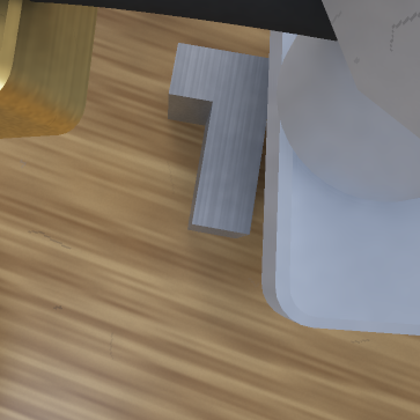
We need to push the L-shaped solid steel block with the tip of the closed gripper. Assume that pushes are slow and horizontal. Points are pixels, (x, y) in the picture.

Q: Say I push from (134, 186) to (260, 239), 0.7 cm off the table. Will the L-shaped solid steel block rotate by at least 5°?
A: Yes
